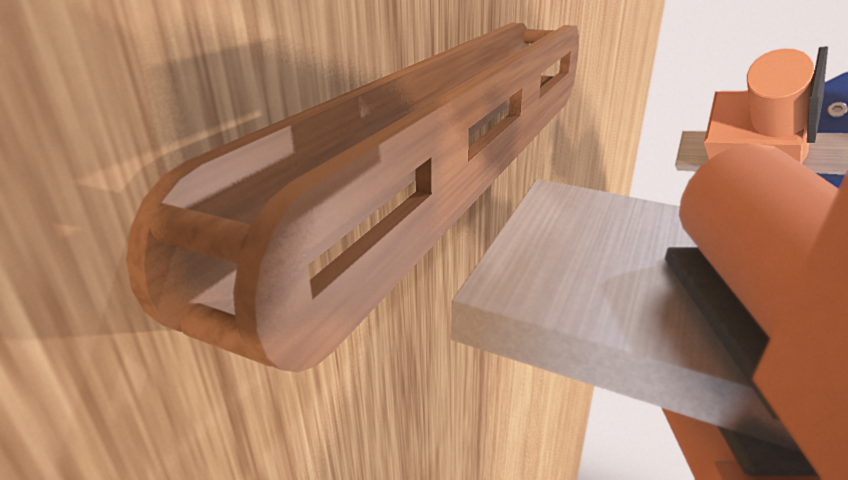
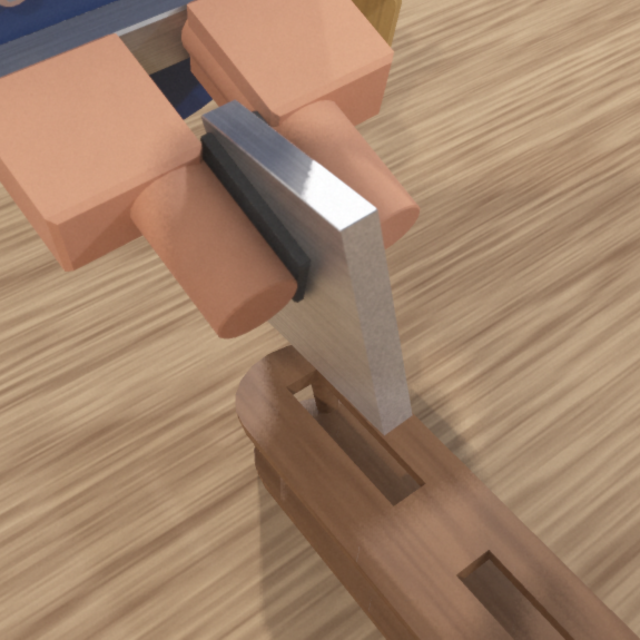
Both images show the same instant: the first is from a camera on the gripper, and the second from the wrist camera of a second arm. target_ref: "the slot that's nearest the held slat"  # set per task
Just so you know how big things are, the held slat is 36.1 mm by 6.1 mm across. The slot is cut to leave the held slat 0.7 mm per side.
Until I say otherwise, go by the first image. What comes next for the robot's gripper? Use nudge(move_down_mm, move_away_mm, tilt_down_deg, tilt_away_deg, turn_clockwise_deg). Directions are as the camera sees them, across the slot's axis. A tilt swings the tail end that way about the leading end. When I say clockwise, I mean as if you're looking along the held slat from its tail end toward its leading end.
nudge(-0.4, -0.1, -1, -2, 2)
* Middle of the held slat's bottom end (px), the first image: [499, 246]
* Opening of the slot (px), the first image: [380, 217]
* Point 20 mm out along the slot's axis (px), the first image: [500, 243]
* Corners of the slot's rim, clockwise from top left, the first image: [305, 252], [431, 157], [431, 194], [312, 300]
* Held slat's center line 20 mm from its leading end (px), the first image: [645, 281]
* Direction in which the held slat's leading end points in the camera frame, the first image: [-0.90, -0.23, 0.37]
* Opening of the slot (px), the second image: [352, 433]
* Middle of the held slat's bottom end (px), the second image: [336, 366]
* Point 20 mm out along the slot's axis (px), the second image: [338, 365]
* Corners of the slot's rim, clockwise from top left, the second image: [285, 387], [316, 369], [426, 483], [393, 506]
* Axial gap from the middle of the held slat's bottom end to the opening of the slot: 0.020 m
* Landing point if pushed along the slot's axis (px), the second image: [350, 433]
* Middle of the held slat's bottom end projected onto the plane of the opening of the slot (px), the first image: [380, 220]
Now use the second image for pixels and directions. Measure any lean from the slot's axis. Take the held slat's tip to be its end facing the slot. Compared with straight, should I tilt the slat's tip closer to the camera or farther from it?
Closer to the camera.
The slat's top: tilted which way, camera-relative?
Toward the camera.
